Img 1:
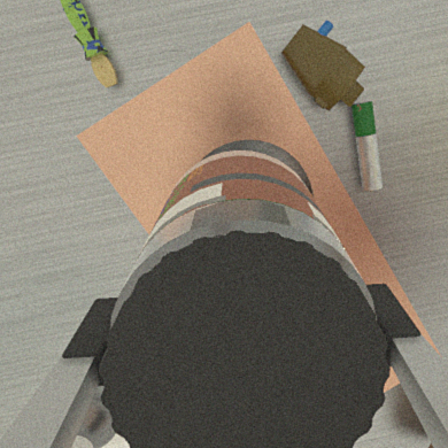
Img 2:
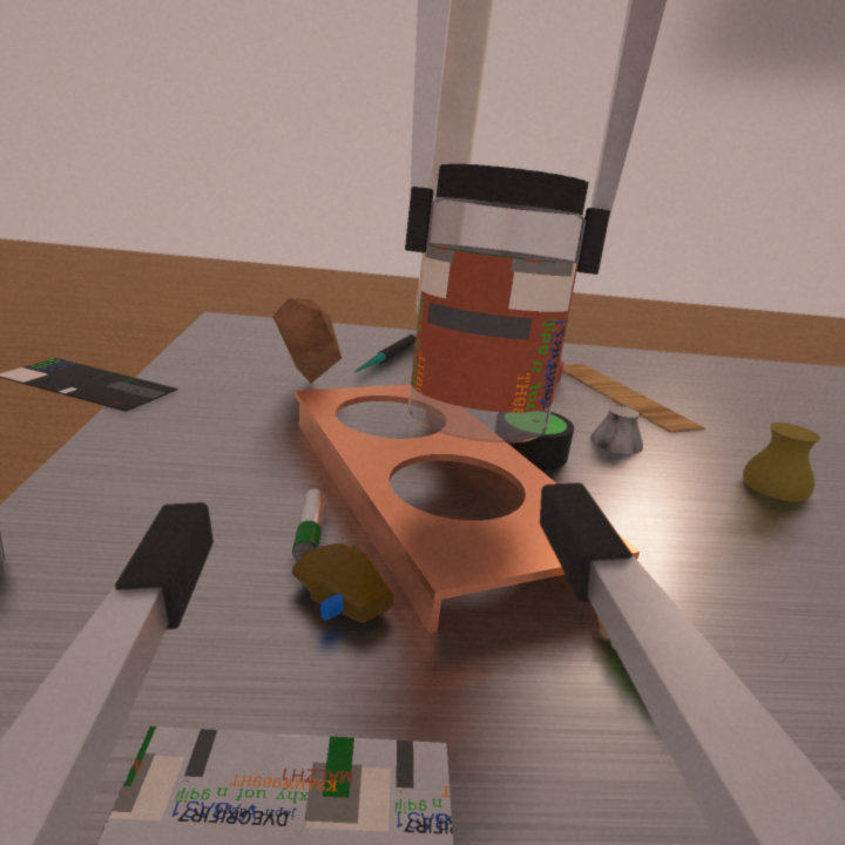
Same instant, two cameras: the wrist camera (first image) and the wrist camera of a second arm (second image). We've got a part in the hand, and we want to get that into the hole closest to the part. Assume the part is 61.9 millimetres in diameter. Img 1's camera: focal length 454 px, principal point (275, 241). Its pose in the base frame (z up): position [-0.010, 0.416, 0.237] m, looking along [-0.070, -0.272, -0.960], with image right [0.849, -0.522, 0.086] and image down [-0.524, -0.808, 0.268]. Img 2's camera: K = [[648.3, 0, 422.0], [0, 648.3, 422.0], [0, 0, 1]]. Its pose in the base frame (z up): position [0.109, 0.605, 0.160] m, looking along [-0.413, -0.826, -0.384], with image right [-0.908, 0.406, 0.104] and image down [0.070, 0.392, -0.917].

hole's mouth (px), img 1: (249, 206)
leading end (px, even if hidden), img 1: (241, 224)
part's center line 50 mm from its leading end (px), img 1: (243, 276)
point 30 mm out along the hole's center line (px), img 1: (252, 220)
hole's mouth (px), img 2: (457, 484)
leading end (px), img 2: (476, 420)
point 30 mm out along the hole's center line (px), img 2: (465, 424)
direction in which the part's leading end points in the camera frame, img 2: [-0.12, 0.95, 0.30]
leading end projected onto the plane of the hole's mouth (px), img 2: (467, 484)
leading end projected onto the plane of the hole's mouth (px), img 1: (240, 209)
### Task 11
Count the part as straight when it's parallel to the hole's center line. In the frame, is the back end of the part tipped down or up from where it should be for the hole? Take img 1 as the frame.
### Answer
down
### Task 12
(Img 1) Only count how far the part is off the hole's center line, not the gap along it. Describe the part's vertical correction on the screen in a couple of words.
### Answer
Move it up
